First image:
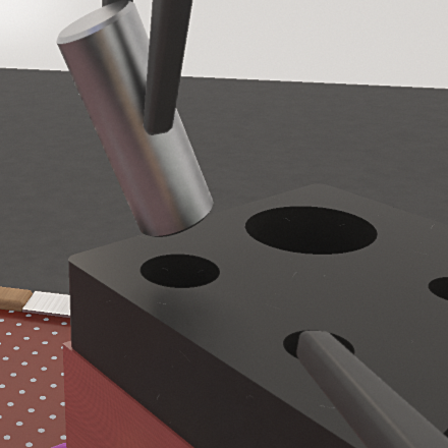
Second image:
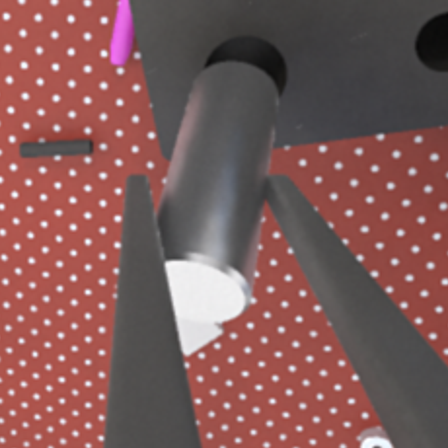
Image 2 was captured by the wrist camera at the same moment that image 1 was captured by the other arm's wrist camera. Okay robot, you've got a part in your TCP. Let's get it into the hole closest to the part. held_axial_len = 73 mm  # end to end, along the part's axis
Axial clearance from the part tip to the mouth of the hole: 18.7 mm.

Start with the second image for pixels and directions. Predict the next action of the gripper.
Swing the part's rear end 7° to the right and 21° toward the viewer, pivoting on its tip. Move the part 3.0 mm to the right. Then guide it straight in.
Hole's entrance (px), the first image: [179, 270]
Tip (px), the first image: [176, 218]
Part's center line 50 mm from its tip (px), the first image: [121, 87]
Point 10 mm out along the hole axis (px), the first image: [180, 244]
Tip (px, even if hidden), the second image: [234, 93]
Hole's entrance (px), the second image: [244, 76]
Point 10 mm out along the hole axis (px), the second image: [244, 85]
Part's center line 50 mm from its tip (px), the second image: [209, 216]
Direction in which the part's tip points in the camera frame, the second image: [0.29, -0.66, 0.69]
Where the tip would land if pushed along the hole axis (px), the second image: [235, 76]
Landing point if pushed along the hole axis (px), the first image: [175, 267]

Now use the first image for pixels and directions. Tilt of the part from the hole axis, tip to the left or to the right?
Right

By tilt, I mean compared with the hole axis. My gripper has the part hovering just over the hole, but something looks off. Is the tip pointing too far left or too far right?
Too far right.
